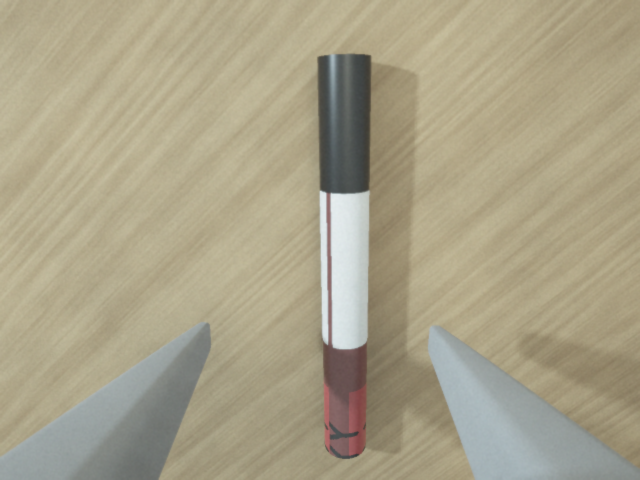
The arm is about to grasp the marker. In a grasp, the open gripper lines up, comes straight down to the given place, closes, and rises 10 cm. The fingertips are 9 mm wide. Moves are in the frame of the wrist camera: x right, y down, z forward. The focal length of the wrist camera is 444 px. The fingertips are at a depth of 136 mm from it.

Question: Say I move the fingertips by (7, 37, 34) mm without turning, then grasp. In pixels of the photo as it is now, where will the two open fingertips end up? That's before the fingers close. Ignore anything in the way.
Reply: (251, 413) and (426, 415)

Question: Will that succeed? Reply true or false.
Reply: true
